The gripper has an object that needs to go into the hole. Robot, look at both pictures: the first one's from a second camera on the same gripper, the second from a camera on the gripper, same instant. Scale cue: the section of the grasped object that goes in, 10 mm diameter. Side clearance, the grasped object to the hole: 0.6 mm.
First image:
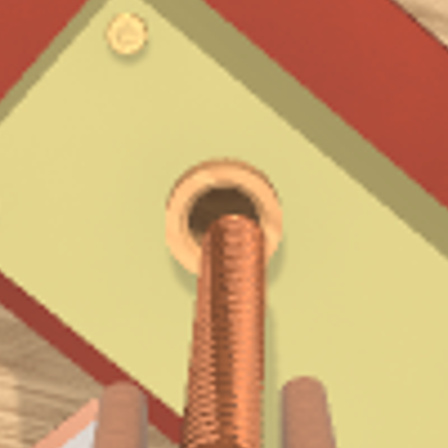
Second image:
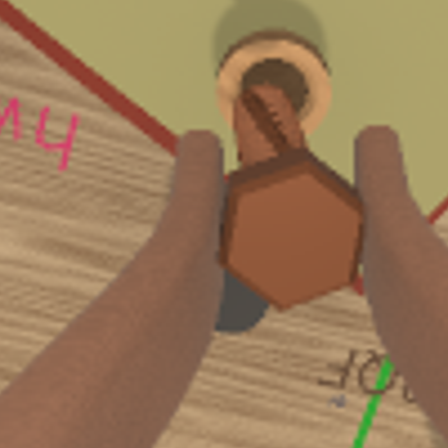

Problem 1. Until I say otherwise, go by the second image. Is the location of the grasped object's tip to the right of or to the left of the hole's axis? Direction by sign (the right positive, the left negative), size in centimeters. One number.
-0.16
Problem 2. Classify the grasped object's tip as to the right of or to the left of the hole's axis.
Left
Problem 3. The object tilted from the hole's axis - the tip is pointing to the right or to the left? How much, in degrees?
Left, 3.1°
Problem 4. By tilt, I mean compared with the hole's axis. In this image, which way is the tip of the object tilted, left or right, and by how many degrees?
Left, 3.1 degrees
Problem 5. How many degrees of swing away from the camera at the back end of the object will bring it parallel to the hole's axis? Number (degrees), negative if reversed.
+11.0
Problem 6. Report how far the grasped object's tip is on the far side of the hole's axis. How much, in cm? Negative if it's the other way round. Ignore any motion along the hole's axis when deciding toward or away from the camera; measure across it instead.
0.00
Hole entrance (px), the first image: (223, 224)
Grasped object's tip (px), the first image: (234, 242)
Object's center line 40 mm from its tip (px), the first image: (224, 401)
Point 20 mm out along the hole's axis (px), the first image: (225, 267)
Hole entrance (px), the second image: (273, 93)
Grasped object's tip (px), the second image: (263, 114)
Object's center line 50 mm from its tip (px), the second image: (284, 198)
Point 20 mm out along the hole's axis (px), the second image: (273, 144)
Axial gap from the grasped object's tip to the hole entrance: 0.86 cm
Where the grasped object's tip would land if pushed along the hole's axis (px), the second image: (263, 93)
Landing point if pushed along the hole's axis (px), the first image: (233, 224)
